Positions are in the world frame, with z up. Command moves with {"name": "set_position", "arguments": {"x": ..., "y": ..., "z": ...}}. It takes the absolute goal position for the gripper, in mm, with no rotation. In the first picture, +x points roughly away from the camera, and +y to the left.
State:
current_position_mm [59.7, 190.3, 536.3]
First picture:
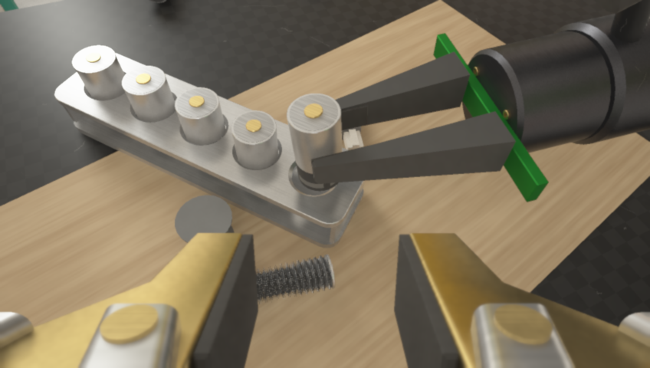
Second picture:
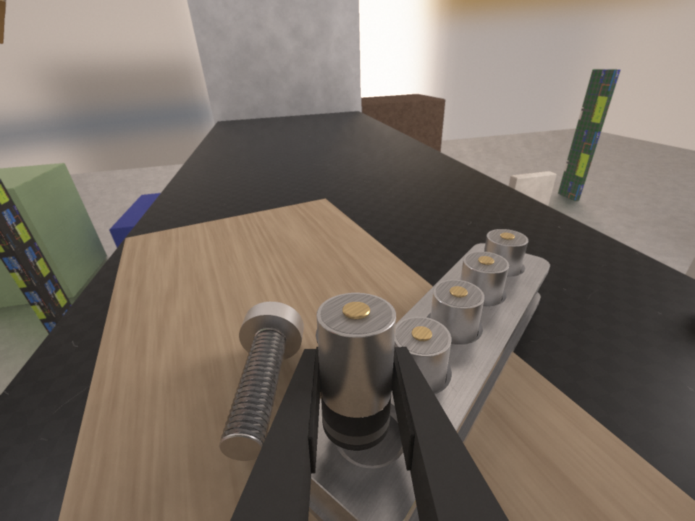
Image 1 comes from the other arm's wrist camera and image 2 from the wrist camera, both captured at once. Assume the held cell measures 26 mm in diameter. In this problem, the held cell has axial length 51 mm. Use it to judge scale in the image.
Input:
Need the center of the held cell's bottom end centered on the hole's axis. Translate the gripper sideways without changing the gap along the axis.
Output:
{"name": "set_position", "arguments": {"x": 64.1, "y": 194.9, "z": 536.3}}

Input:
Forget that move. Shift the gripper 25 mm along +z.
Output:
{"name": "set_position", "arguments": {"x": 59.7, "y": 190.3, "z": 561.3}}
